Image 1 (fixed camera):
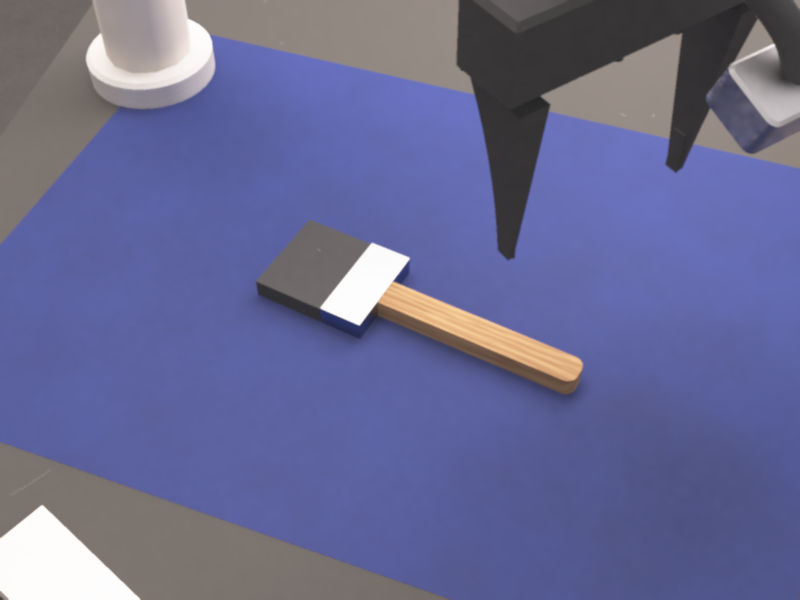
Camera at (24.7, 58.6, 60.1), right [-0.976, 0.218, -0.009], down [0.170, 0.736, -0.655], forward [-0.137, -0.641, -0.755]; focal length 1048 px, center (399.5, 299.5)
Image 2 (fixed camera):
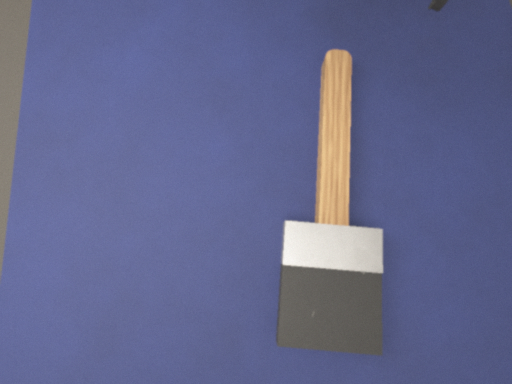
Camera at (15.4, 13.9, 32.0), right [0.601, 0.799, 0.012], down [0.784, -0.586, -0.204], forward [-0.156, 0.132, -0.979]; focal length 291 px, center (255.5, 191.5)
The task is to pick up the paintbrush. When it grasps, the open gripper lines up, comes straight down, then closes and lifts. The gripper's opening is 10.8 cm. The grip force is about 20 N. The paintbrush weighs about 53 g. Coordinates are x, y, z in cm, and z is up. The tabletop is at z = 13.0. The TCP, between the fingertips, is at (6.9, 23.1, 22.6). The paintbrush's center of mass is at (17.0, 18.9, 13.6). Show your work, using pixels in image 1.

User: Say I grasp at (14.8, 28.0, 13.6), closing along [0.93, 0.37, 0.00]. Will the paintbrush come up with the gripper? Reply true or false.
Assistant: Open fingertips: (378, 466) and (540, 371)
Their height above the table: 0.6 cm
Way in: a finger hits the paintbrush at (546, 369).
Answer: false
